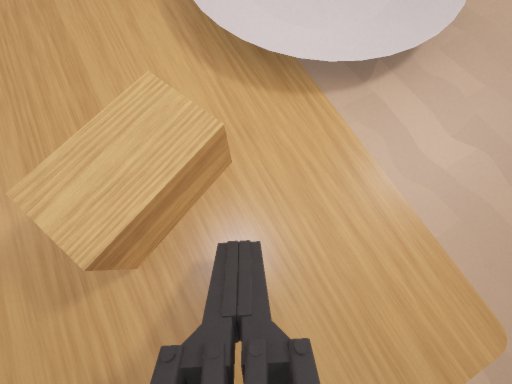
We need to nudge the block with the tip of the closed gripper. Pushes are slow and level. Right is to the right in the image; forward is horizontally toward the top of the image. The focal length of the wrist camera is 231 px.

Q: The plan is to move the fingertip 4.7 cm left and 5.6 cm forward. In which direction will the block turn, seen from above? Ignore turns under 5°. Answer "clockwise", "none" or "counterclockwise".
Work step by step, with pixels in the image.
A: The push goes from (240, 254) to (165, 161).
In the image, it goes mostly up.
The center of mass is at (142, 174). Projected to the push's height, it's at (152, 182).
The push's line passes right of the center of mass.
Pushing up, right of the center of mass, turns it counterclockwise.
Answer: counterclockwise
